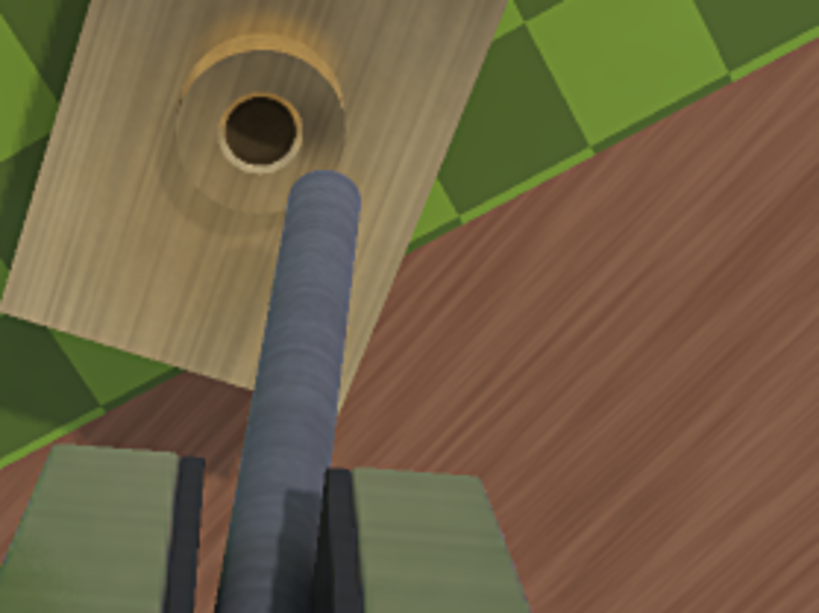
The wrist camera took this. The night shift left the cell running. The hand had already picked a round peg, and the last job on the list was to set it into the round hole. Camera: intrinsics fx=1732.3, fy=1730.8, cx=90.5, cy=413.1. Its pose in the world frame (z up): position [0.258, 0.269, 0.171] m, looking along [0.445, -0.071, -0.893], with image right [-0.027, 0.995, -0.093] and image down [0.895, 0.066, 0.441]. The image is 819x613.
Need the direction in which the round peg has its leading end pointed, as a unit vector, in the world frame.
[-0.20, 0.08, -0.98]
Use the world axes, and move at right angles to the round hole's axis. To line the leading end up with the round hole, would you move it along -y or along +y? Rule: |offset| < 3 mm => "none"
-y
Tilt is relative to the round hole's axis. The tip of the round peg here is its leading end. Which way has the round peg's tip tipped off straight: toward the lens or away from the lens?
Toward the lens, by 11°.
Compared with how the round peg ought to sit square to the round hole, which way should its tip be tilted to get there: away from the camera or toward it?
Away from the camera
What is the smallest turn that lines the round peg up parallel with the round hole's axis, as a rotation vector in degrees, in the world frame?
[-5, -11, 0]
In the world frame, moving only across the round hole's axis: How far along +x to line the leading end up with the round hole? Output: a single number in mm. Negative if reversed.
-2.1
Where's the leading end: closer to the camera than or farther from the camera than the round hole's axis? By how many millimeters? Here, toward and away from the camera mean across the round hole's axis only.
2.6 mm farther
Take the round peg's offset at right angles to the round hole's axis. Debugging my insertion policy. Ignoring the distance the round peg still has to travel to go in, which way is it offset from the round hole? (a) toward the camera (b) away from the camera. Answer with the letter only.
b
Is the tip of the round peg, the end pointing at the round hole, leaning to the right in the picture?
Yes
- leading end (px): [324, 201]
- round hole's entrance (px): [260, 133]
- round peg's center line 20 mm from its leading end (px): [302, 351]
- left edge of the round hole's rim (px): [224, 135]
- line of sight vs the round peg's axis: 31°
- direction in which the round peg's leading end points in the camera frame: [0.18, -0.60, 0.78]
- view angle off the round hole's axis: 17°
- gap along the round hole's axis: 9.9 mm
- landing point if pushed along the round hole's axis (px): [321, 161]
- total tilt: 12°
